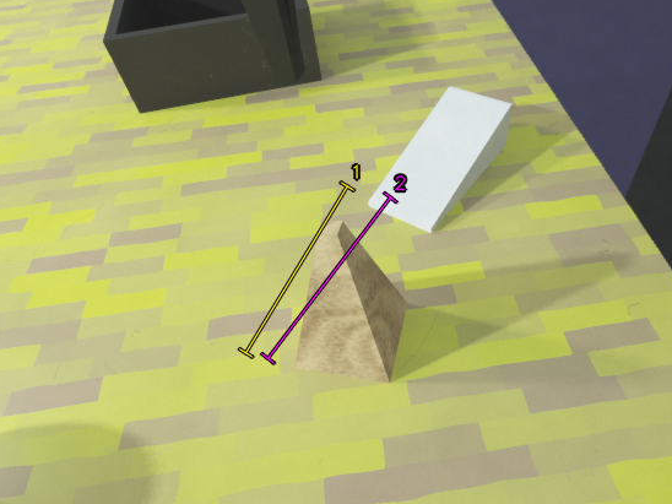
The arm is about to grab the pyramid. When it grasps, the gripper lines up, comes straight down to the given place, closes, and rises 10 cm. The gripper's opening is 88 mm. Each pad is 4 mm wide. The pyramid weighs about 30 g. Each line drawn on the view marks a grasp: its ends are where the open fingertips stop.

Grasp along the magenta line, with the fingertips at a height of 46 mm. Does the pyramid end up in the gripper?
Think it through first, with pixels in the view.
Open fingertips: [267, 358] and [390, 197]
Way in: clear.
The fingers overlap it by 22 mm from their tips.
Width at the pads: 19 mm
Once gripped, the pads press on it about 20° from head-on.
Weight: about 30 g
Center of mass: [347, 308], 1 mm horizontally from the middle of where it's gripped
The pads can hold that.
Answer: Yes.
